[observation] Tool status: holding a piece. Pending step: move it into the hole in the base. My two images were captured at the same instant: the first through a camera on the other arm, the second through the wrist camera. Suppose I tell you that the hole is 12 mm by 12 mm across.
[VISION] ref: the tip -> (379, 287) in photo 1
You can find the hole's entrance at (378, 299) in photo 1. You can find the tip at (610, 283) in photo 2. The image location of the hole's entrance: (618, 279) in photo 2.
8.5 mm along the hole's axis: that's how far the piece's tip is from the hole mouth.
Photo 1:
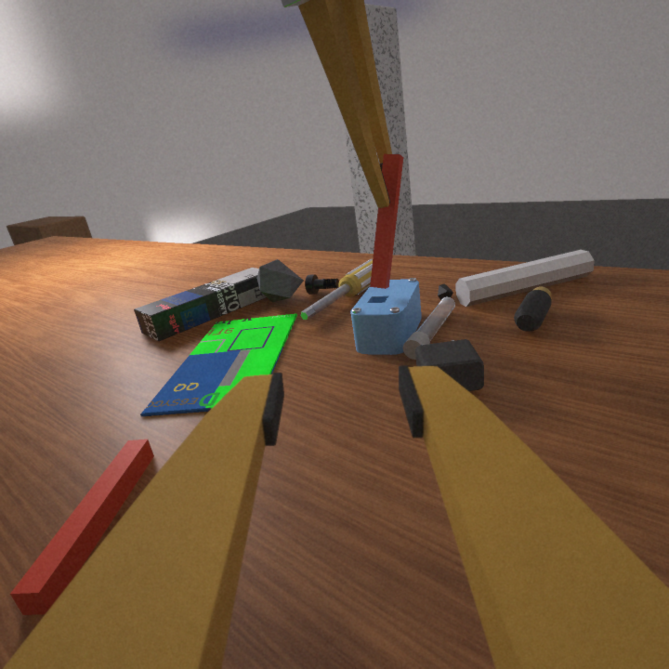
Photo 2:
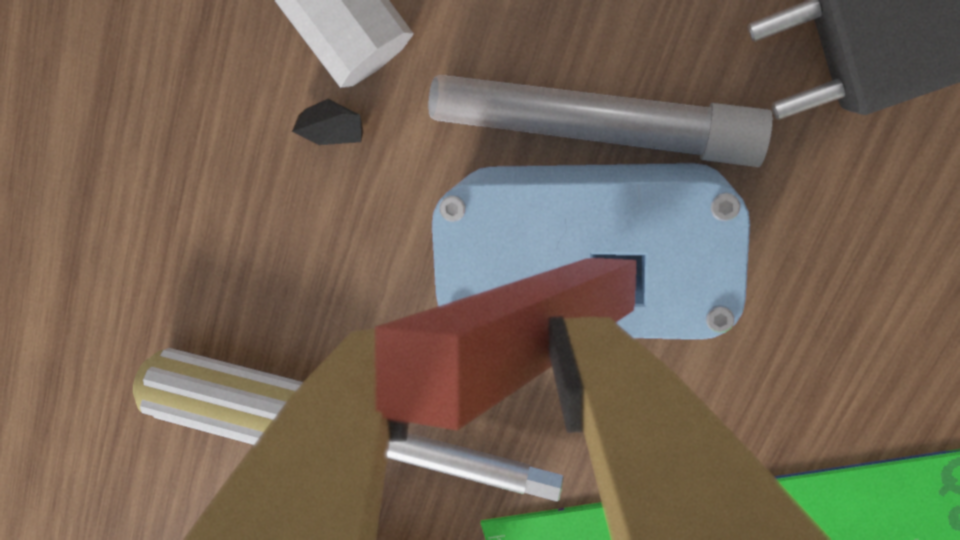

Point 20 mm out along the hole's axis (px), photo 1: (375, 272)
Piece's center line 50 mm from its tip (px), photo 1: (387, 213)
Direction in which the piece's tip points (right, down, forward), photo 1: [-0.09, 0.97, 0.22]
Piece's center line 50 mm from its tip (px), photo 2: (529, 322)
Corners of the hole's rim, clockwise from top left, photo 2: (592, 254), (645, 254), (644, 304), (592, 303)
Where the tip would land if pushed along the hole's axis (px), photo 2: (610, 273)
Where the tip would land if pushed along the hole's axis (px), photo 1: (380, 298)
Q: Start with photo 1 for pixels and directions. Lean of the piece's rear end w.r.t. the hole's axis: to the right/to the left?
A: Right
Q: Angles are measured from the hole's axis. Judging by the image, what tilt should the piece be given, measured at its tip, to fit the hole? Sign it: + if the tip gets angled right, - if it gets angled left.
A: 12.6°
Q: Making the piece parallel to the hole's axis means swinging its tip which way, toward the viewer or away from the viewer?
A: Away
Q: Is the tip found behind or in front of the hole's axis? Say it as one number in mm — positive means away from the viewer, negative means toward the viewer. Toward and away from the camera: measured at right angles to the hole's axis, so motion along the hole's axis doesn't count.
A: 1
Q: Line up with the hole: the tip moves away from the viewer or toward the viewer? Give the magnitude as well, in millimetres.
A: Toward, 1 mm
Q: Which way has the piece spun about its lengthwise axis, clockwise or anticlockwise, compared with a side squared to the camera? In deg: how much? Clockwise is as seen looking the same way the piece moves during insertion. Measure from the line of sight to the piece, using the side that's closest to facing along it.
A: Hard to tell from this view: probably between 34.0° clockwise and 4.0° clockwise. I'd look again from closer, or from another side.
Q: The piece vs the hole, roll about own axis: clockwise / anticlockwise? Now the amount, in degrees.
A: 0.0°
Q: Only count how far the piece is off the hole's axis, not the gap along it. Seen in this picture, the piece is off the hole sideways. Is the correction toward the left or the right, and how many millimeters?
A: Toward the left, 2 mm
